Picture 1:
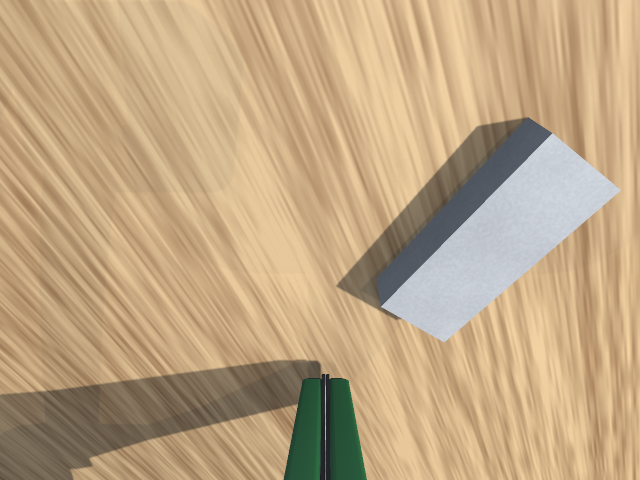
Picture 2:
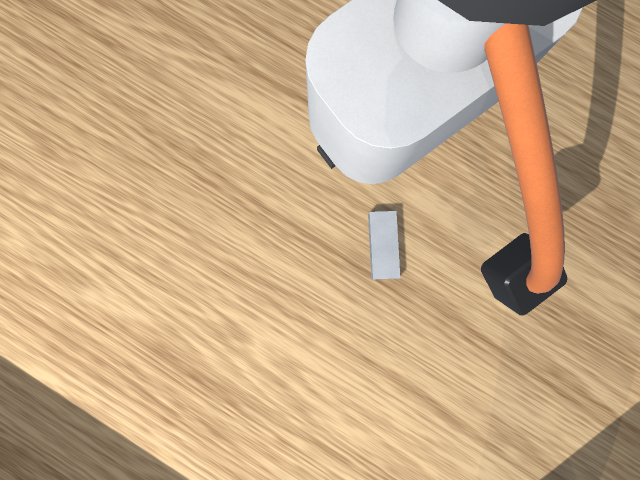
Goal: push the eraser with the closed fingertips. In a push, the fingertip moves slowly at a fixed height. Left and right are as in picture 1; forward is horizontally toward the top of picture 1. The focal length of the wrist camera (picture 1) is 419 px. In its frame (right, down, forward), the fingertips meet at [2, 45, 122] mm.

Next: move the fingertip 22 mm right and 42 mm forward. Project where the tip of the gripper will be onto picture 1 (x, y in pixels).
[416, 279]

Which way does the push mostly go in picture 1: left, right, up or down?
up

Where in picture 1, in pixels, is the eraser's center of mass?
[482, 240]

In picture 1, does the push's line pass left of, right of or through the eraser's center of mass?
Left of it

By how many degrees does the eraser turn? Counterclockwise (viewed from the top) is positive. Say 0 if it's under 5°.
-11
